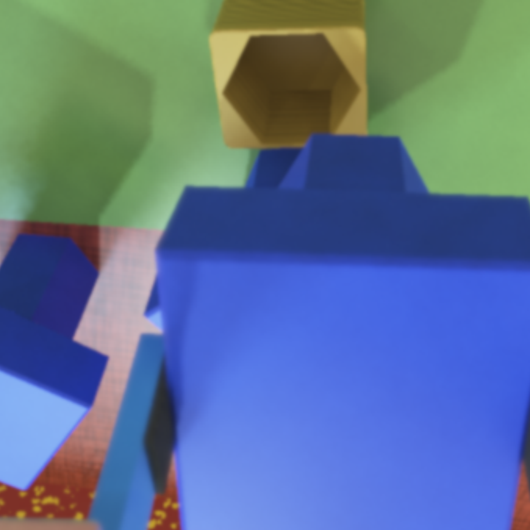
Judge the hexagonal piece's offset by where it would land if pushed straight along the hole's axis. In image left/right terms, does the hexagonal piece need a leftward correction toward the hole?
Yes

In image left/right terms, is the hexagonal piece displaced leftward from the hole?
No

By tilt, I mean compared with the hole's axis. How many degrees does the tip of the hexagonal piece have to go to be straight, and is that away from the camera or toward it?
9°, toward the camera

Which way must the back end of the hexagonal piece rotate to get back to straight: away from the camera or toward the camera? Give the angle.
Away from the camera, 9°

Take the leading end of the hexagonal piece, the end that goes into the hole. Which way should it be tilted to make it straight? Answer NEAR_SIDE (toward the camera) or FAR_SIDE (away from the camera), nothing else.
NEAR_SIDE

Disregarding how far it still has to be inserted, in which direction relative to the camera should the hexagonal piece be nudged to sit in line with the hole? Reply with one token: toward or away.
toward

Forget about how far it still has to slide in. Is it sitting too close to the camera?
No

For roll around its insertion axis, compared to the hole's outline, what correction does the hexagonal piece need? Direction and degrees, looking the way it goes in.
Counterclockwise 3°
